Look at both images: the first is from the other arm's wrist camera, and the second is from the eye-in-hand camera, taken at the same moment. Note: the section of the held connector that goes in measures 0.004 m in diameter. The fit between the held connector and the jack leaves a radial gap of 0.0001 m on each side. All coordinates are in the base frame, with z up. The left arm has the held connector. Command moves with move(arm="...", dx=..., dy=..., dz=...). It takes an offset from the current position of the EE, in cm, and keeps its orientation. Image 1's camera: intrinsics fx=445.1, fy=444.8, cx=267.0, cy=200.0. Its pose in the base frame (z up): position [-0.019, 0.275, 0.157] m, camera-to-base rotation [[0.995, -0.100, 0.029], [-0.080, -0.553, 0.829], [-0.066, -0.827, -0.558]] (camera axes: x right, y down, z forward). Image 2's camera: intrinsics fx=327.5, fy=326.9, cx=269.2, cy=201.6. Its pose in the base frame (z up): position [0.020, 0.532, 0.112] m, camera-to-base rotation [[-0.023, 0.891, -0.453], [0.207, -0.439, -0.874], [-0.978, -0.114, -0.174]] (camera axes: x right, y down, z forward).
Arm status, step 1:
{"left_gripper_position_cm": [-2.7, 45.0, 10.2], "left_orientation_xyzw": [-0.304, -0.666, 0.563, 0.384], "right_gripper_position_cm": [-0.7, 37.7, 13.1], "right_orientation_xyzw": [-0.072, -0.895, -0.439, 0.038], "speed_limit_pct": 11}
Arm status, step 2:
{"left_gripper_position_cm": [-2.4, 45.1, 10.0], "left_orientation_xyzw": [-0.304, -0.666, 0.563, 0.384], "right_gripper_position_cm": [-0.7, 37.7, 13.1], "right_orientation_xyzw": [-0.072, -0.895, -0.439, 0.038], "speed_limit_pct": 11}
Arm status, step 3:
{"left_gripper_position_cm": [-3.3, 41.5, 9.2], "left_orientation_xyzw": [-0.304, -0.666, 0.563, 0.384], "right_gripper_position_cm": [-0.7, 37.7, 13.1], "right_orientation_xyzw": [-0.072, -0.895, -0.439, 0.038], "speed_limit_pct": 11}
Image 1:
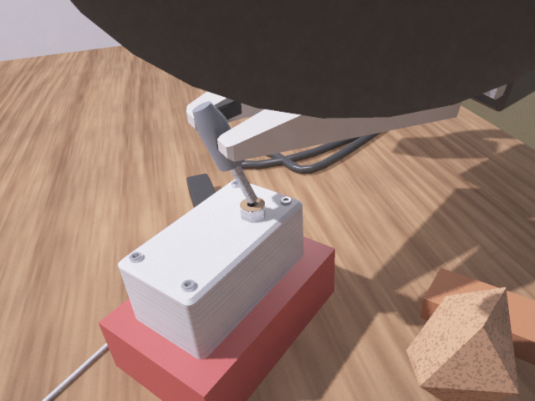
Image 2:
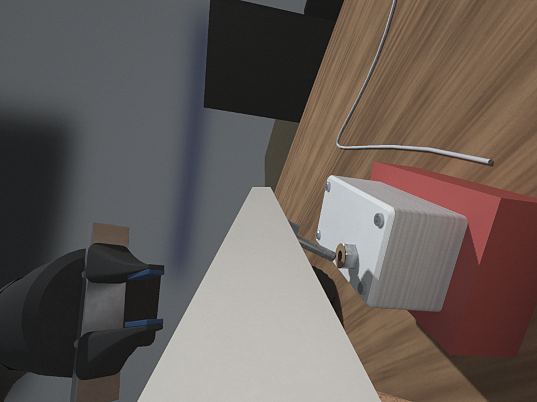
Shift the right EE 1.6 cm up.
move(arm="right", dx=0.0, dy=0.0, dz=1.6)
